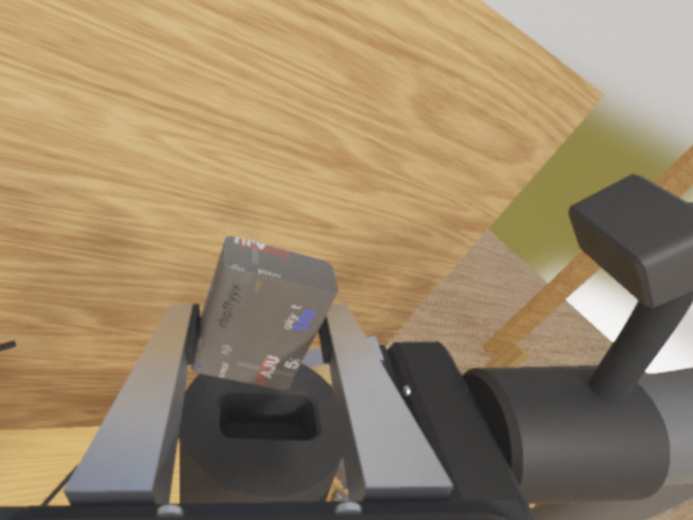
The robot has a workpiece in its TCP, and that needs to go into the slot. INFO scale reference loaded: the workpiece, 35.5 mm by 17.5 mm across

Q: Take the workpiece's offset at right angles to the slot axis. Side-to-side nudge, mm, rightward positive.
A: 14 mm

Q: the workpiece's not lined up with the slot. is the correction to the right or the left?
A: to the right

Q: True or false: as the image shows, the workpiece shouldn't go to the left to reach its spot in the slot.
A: True

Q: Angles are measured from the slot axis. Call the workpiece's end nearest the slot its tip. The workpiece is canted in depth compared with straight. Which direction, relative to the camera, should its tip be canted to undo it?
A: Away from the camera

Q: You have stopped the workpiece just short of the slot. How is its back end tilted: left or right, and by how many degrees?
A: Right, 11°

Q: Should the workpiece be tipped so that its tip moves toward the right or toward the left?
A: Its tip should move toward the right.

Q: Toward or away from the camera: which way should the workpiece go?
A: Away from the camera
